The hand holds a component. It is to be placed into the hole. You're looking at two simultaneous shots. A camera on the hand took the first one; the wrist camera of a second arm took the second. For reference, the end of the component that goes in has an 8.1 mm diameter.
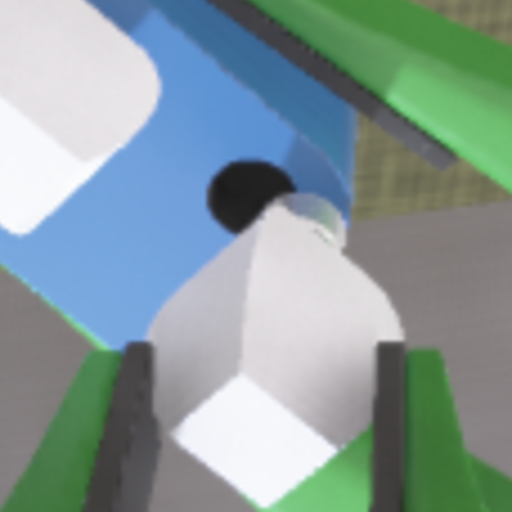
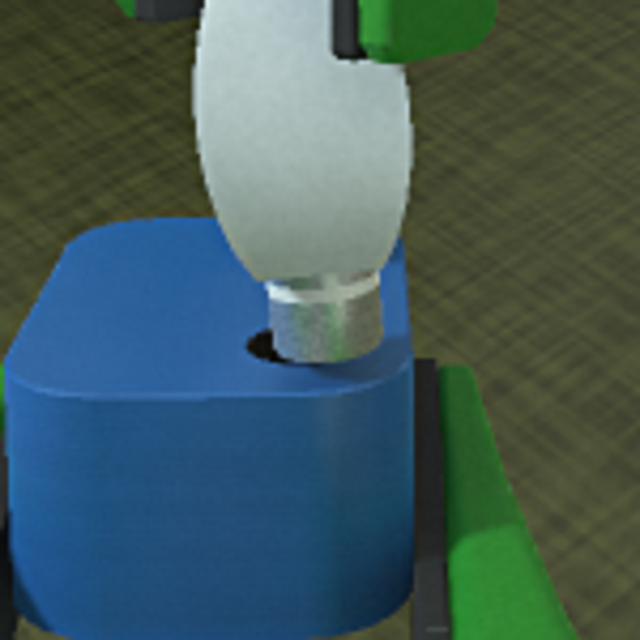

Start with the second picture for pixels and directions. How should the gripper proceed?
Swing the component's tail end 5° to the right, pivoting on its tip. Shift the component 0.19 cm to the left and 0.49 cm away from the viewer. Then guide it straight in.
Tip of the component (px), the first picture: (303, 226)
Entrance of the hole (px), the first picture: (252, 198)
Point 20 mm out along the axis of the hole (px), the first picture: (231, 319)
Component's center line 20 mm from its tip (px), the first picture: (271, 360)
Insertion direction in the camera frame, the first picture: [-0.02, -0.37, 0.93]
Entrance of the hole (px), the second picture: (303, 344)
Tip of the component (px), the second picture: (329, 344)
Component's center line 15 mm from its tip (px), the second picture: (309, 145)
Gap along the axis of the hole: 0.18 cm
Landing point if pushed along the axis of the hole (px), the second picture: (329, 367)
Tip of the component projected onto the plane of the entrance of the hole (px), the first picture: (304, 216)
